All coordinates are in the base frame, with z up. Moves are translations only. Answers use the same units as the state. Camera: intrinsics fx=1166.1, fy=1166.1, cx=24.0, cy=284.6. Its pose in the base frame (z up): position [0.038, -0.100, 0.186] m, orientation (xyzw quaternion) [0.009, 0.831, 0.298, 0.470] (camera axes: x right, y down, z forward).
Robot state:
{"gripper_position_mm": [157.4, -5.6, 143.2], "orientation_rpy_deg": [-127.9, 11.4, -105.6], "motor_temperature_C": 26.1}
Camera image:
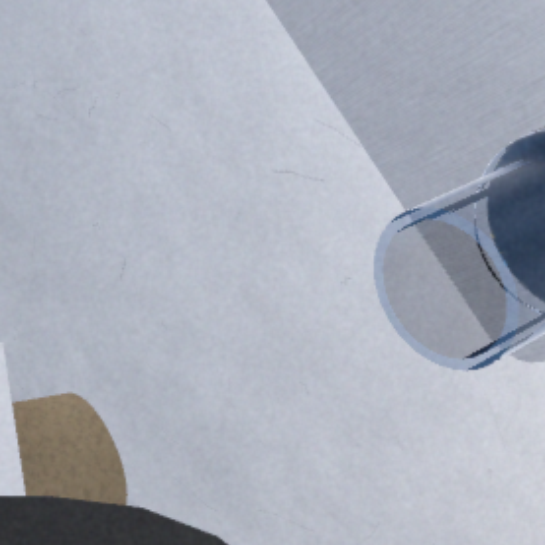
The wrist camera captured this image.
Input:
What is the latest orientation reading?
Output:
[-127.9, 11.4, -105.6]

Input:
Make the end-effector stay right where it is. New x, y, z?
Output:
[157.4, -5.6, 143.2]

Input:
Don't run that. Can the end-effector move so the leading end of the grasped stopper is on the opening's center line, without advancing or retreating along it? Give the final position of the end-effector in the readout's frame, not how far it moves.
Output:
[154.5, -6.2, 143.1]
